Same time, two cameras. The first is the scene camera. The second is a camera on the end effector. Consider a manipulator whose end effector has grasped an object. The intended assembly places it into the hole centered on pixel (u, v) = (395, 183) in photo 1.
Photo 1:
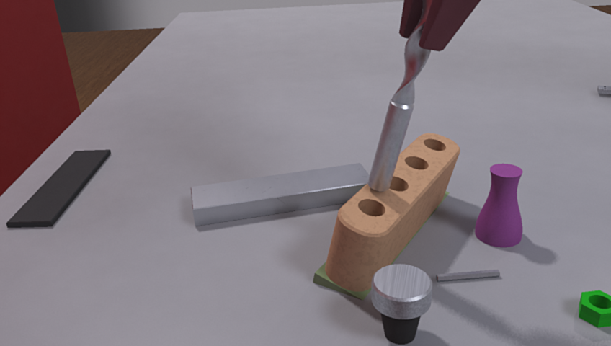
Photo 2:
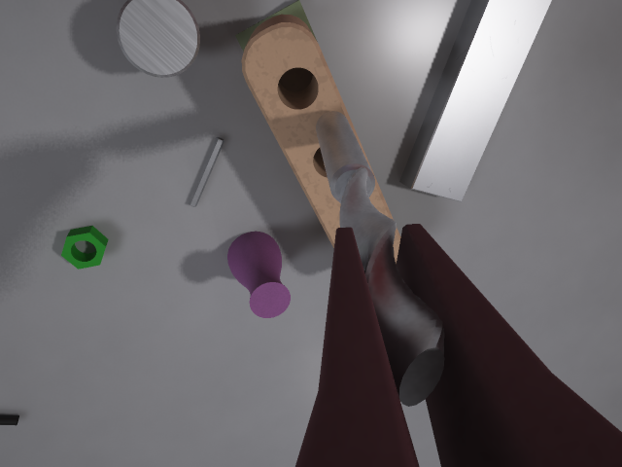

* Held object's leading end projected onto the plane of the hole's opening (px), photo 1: (377, 189)
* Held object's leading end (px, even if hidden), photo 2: (332, 126)
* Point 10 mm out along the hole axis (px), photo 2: (334, 170)
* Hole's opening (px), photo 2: (331, 160)
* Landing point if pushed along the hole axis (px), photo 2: (331, 125)
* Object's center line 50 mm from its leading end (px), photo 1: (401, 104)
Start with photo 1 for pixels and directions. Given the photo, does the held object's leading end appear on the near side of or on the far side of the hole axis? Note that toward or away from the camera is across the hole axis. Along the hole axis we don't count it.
Near side
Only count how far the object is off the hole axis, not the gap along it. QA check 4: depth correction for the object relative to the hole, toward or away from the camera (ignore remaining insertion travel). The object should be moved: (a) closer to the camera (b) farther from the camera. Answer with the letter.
b
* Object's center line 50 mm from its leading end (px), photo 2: (352, 184)
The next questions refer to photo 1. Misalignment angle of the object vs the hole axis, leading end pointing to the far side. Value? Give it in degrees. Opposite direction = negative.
-1
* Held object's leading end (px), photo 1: (377, 186)
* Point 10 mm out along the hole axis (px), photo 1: (400, 168)
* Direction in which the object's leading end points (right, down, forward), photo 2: [-0.05, -0.51, 0.86]
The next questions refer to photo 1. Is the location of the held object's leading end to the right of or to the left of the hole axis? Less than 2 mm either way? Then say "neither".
Left
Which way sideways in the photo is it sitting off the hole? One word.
left
